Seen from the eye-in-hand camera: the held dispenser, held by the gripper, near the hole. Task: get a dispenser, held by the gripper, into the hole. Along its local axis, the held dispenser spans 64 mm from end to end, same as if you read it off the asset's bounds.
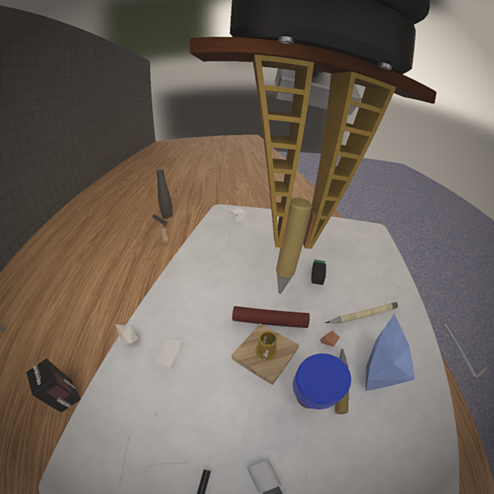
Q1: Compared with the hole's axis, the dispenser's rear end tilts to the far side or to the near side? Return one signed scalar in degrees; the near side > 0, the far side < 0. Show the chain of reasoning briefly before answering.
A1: If it were straight, the dispenser would be seen about 44° from end-on
It's seen about 40° from end-on
Its rear end leans 44 - 40 = 4° to the near side, so its tip points to the far side
So: 4

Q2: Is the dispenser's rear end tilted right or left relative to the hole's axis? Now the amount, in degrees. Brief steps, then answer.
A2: Tip at [279, 292]
50 mm back along its center line: [295, 227]
If it were straight, that would be at [288, 223]
The difference has a component of 6.8 px right
At about 2.0 px/mm, that's 6.8 / 2.0 = 3.4 mm
Its rear end leans asin(3.4 / 50) = 4° that way, so its tip points left
So: 4 degrees right

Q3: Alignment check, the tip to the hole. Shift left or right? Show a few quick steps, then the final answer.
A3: Tip at [279, 292], hole at [268, 338]
Gap along the axis ≈ 57.6 mm
Pushed straight in, it lands at [272, 339]
Its miss has a component of 4.2 px right
Scale that way ≈ 1.21 px/mm
Offset = 4.2 / 1.21 = 3.5 mm
So: Left
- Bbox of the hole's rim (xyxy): [260, 332, 275, 344]
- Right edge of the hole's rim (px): [275, 339]
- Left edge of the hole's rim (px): [260, 337]
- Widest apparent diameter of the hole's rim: 15 px
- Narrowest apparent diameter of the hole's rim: 13 px
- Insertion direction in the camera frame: [0.00, 0.82, 0.57]
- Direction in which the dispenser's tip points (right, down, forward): [-0.06, 0.78, 0.63]
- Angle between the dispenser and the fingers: 0 degrees
